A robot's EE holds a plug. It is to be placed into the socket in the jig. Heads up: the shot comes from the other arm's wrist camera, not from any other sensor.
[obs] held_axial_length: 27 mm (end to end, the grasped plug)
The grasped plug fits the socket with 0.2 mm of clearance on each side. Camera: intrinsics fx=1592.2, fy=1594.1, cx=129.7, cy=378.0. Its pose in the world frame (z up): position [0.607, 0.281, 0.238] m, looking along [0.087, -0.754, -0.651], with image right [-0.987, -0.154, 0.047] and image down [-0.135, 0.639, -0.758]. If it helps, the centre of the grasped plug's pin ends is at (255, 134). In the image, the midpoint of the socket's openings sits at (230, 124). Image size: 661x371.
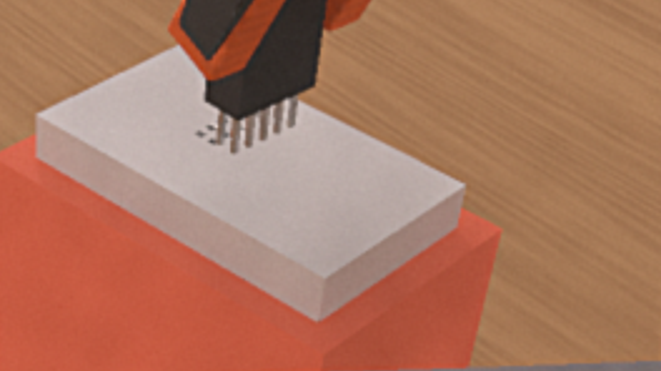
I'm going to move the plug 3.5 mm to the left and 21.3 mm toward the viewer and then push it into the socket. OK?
No. That move goes the wrong way. Twist the plug 5.0° anticlockwise, as seen from its upper end. Shift the plug 3.5 mm to the left and 21.3 mm away from the viewer. Then guide it straight in.

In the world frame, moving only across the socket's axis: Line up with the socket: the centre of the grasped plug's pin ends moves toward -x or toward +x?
+x

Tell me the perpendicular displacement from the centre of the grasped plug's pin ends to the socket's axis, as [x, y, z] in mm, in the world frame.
[4.4, -21.1, 0.0]

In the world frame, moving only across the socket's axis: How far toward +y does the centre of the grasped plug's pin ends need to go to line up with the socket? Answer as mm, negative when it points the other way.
-21.1

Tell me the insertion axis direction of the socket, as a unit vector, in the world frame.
[0.00, 0.00, -1.00]

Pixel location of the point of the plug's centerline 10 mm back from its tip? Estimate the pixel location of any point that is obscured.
(263, 65)

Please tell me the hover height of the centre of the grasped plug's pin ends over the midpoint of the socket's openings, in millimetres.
11.8

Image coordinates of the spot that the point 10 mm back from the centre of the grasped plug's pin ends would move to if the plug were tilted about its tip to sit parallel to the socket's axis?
(263, 65)

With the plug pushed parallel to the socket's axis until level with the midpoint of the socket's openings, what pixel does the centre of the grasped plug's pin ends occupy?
(246, 211)
